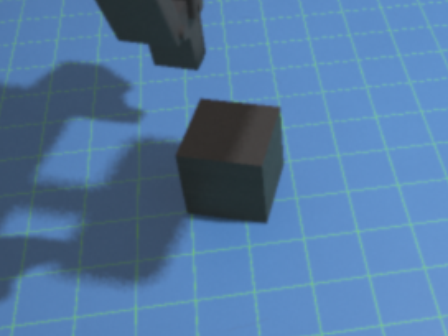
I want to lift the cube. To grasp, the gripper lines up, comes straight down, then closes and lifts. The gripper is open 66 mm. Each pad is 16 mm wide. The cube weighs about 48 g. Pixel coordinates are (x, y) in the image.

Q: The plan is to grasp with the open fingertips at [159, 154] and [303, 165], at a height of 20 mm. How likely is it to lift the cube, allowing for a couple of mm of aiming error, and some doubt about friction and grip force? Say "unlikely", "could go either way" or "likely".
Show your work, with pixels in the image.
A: Way in: clear.
The fingers overlap it by 17 mm from their tips.
Width at the pads: 37 mm
Once gripped, the pads press on it head-on.
Weight: about 48 g
Center of mass: [233, 160], 1 mm horizontally from the middle of where it's gripped
The pads can hold that.
Answer: likely
